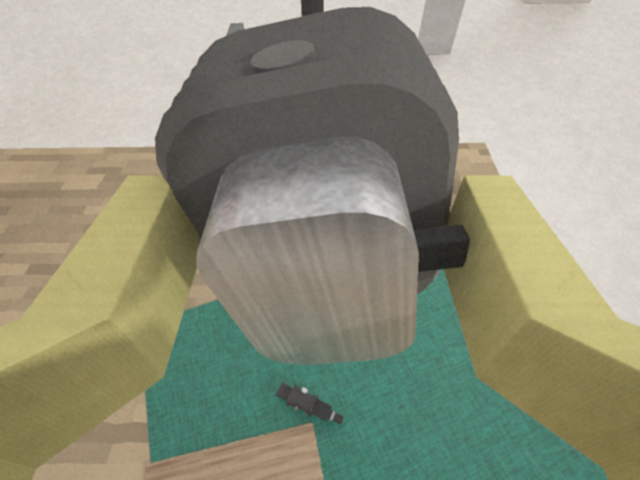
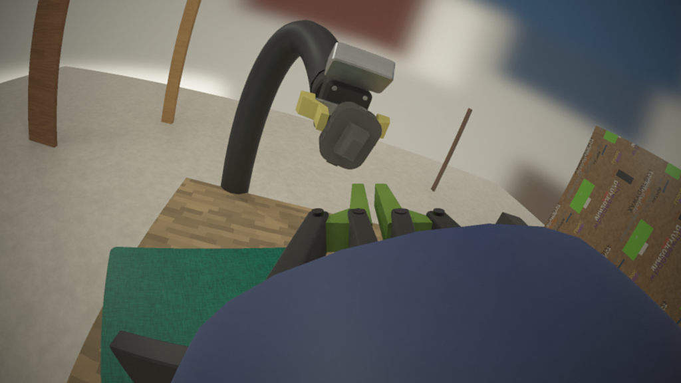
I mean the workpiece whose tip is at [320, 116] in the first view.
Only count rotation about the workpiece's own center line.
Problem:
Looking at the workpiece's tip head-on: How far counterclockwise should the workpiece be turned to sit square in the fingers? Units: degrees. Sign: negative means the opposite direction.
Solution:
11
